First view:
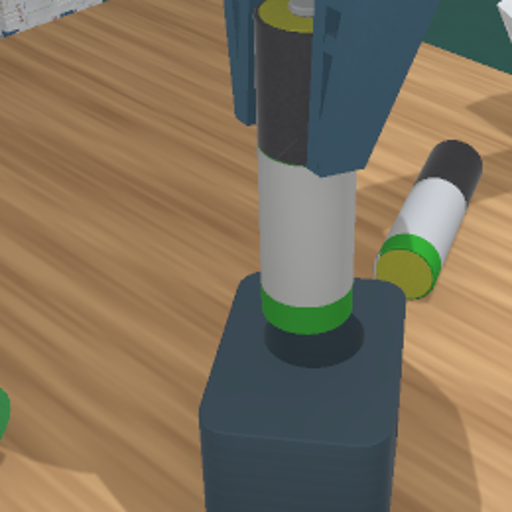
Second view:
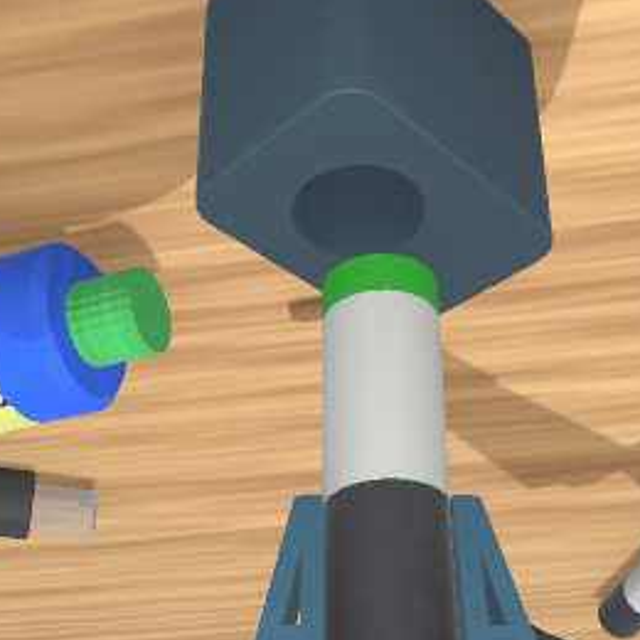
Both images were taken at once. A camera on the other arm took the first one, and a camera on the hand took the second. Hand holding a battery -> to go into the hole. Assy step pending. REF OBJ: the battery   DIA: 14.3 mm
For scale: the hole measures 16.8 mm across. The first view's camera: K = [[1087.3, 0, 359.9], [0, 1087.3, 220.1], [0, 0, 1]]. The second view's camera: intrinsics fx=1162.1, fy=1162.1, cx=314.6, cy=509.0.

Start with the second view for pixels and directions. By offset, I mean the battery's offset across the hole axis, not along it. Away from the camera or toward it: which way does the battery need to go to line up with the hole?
toward
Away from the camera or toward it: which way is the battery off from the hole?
away
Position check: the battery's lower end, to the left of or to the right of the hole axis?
right
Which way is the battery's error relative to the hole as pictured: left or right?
Right
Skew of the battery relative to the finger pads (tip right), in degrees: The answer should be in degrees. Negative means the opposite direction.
0.0
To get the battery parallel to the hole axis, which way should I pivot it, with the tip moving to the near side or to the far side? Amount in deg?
0.0°
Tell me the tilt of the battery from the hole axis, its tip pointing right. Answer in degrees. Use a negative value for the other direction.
0.0
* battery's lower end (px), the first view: [307, 306]
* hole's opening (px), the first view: [314, 334]
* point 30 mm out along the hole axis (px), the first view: [315, 180]
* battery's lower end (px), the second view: [379, 287]
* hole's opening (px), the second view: [358, 212]
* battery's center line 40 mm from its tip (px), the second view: [388, 588]
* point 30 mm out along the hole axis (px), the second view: [363, 421]
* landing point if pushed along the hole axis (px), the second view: [378, 230]
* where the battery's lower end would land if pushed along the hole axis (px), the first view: [307, 350]
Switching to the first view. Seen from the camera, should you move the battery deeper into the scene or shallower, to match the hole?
Deeper
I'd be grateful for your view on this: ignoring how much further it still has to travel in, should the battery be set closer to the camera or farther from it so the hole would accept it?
farther
